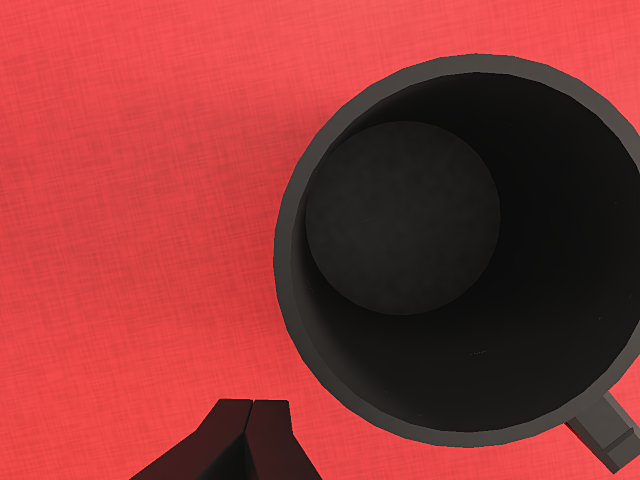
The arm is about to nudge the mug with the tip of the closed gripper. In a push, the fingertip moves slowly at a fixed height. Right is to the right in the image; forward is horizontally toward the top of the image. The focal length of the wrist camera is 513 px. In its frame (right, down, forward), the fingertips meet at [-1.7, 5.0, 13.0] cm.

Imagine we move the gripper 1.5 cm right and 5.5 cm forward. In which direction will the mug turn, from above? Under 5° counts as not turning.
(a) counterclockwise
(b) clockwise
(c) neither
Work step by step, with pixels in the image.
The push goes from [253, 438] to [311, 221].
In the image, it goes mostly up.
The center of mass is at [433, 245]. Projected to the push's height, it's at [464, 265].
The push's line passes left of the center of mass.
Pushing up, left of the center of mass, turns it clockwise.
Answer: b
